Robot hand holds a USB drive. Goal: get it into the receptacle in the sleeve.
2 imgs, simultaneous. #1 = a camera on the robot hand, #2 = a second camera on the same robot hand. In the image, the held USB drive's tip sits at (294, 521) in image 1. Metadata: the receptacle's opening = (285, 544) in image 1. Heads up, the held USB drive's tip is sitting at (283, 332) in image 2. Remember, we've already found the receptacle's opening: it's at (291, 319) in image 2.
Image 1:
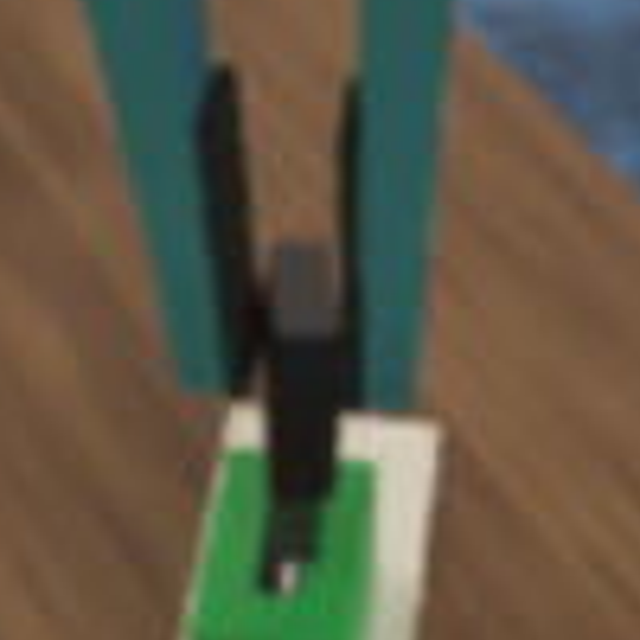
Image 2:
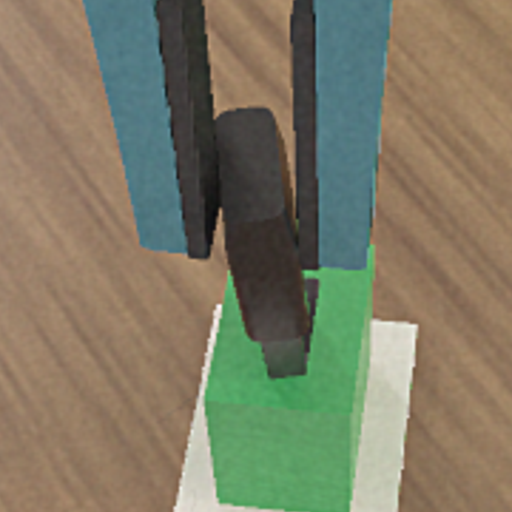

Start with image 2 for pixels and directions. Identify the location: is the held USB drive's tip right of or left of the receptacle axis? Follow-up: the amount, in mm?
Left, 1.1 mm
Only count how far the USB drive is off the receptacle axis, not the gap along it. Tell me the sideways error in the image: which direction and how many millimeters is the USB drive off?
Left, 1.1 mm
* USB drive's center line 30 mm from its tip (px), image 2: (253, 186)
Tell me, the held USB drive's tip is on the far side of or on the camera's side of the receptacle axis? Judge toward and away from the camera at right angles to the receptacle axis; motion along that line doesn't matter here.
Camera's side
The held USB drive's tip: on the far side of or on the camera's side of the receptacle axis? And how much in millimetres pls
Camera's side, 2.3 mm
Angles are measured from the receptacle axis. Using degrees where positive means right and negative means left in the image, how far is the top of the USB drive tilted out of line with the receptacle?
-4°
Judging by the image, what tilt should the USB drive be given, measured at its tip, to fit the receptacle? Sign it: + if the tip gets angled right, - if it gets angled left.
-4°
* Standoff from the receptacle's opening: 0.9 mm
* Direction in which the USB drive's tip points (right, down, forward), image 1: [-0.06, 0.64, 0.77]
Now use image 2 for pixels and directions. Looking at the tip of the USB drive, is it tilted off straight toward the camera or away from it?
Away
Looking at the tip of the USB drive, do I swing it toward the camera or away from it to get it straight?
Toward
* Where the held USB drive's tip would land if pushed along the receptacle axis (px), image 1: (294, 525)
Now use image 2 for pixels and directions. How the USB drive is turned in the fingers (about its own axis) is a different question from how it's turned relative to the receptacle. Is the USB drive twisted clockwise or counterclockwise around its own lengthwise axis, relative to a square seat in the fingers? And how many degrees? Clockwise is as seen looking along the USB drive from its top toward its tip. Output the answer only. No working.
Counterclockwise, 14°
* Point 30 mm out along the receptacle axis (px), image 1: (269, 369)
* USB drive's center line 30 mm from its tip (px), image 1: (302, 318)
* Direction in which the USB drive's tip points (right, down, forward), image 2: [0.07, 0.46, 0.89]
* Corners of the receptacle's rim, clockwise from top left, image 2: (277, 274), (320, 278), (306, 367), (261, 362)
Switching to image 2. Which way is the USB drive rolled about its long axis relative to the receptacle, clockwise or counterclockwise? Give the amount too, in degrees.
Counterclockwise, 13°
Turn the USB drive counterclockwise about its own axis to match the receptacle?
No
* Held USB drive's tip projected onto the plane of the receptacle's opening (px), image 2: (283, 336)
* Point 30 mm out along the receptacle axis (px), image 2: (284, 148)
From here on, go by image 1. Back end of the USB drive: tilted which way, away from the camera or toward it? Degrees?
Away from the camera, 6°
